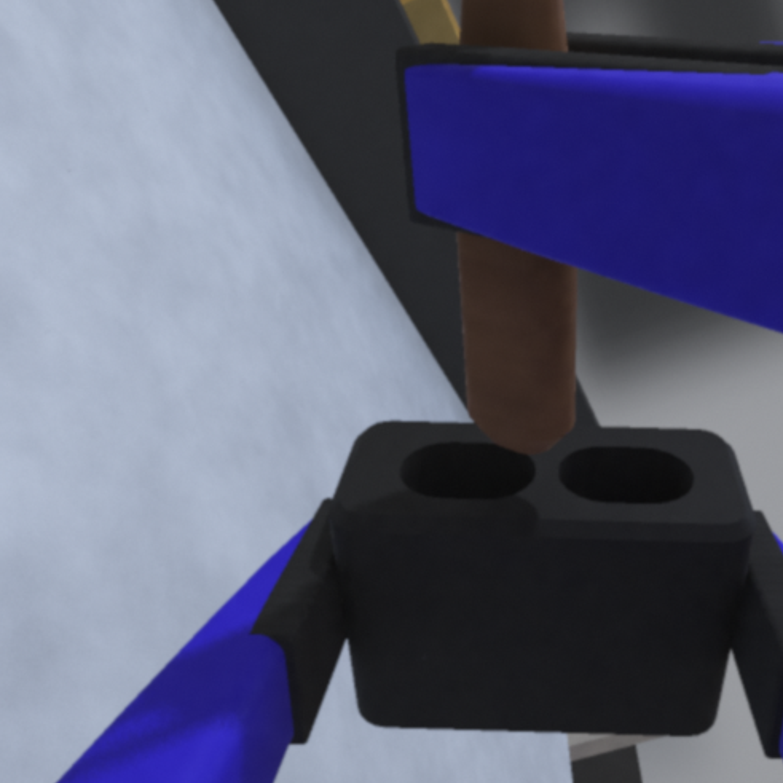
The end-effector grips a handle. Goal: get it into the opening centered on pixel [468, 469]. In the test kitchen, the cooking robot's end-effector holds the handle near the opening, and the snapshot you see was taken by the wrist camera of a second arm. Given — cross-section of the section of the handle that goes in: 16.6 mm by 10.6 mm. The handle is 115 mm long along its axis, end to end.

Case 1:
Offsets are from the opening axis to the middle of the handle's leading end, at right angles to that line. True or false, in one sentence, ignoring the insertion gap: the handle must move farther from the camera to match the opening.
True, it must move farther from the camera.
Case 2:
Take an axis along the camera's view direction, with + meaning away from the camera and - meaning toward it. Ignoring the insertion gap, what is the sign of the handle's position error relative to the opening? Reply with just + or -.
-
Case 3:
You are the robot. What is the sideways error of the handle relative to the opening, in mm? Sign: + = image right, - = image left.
+8.2 mm
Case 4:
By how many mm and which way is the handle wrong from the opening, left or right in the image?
8.2 mm right
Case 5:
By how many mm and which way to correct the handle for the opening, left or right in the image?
8.2 mm left
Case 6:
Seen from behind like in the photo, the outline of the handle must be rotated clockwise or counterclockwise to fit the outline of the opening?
counterclockwise
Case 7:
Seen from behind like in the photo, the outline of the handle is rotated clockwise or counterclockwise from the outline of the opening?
clockwise
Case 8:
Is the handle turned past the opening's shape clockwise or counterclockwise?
clockwise
